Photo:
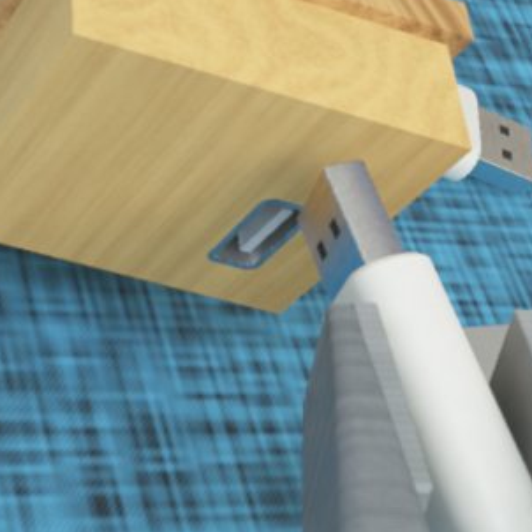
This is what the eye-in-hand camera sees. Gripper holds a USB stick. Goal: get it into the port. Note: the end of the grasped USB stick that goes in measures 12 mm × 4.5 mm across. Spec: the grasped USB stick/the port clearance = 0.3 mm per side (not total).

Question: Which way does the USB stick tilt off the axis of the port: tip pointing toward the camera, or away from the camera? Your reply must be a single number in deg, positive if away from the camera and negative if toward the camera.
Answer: -11
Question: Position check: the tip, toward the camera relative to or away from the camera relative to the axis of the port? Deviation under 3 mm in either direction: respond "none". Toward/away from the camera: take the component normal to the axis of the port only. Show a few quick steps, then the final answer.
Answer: Tip at [328, 188], port at [260, 235]
Gap along the axis ≈ 3.7 mm
Pushed straight in, it lands at [323, 160]
Its miss has a component of 67.5 px toward the camera
Scale that way ≈ 5.01 px/mm
Offset = 67.5 / 5.01 = 13.5 mm
Answer: toward
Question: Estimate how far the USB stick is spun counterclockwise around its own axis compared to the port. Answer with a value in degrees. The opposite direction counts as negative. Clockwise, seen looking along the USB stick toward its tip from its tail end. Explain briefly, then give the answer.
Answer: Across its tip, its midline runs from [308, 192] to [347, 184]
Matched to the port, that would run from [311, 188] to [344, 188]
So it's rolled about 20° counterclockwise
Answer: 20
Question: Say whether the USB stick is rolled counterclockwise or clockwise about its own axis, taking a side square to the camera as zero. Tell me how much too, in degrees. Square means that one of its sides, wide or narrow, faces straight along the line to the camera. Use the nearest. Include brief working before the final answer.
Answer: Across its tip, its midline runs from [308, 192] to [347, 184]
Square to the camera, that would run from [307, 195] to [348, 180]
So it's rolled about 24° clockwise
Answer: clockwise, 24°
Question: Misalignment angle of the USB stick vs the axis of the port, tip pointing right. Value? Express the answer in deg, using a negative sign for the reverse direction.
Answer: -13
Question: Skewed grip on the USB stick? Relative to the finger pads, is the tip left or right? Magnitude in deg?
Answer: left, 16°
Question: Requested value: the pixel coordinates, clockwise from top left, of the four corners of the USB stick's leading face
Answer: [322, 165], [363, 157], [333, 209], [295, 217]
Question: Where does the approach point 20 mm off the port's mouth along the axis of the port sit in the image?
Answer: [279, 391]
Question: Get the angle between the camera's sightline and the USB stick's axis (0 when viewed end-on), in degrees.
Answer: 68°
